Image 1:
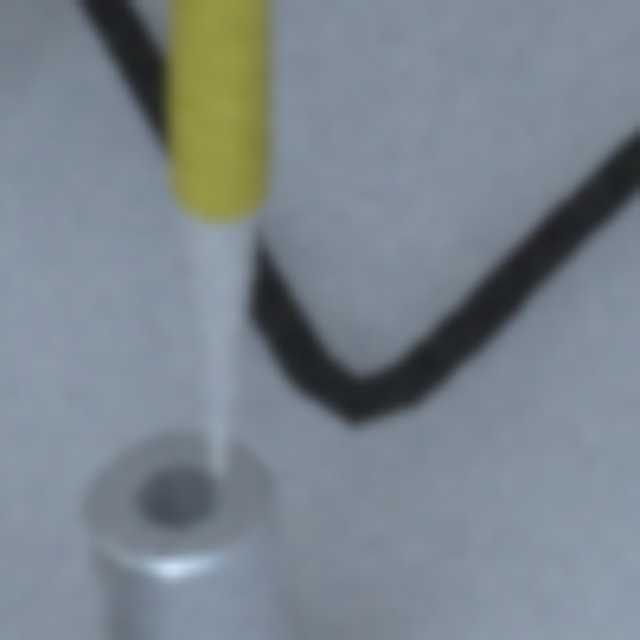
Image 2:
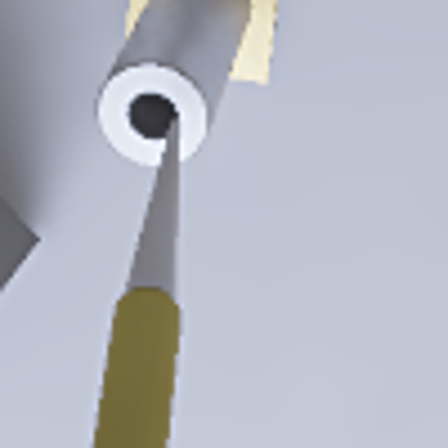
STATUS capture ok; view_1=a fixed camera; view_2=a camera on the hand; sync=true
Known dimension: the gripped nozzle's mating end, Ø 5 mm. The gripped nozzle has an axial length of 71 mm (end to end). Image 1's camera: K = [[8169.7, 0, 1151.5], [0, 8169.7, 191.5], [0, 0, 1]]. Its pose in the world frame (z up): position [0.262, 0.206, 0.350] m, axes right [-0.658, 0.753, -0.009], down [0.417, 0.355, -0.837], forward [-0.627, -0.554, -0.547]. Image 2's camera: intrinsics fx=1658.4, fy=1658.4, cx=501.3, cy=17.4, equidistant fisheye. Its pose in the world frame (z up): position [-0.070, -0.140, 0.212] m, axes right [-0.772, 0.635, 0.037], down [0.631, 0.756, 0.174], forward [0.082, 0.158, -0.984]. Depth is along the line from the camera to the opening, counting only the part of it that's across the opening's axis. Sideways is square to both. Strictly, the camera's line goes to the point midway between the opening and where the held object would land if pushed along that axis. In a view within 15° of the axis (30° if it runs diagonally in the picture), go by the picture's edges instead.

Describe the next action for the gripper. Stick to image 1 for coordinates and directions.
Swing the gripped nozzle's back end 4° left and 8° farther from the camera, pivoting on its tip. Move the gripped nozzle 2.9 mm left. Then slide it straight in.
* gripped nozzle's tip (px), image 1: [219, 469]
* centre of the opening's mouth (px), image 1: [178, 496]
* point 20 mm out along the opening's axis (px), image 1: [149, 282]
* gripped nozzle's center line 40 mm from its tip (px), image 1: [220, 91]
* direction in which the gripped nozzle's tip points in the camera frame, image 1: [-0.09, 0.60, 0.79]
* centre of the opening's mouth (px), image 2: [152, 116]
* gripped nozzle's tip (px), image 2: [175, 122]
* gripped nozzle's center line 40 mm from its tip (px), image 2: [138, 385]
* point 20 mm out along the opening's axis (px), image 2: [113, 206]
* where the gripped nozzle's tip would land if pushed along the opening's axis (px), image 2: [179, 115]
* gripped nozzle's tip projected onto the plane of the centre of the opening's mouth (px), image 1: [222, 489]
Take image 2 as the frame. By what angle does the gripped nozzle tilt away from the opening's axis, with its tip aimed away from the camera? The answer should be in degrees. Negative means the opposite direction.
-6
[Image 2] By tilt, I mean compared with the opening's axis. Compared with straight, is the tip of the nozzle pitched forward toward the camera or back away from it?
The tip is pitched forward toward the camera.
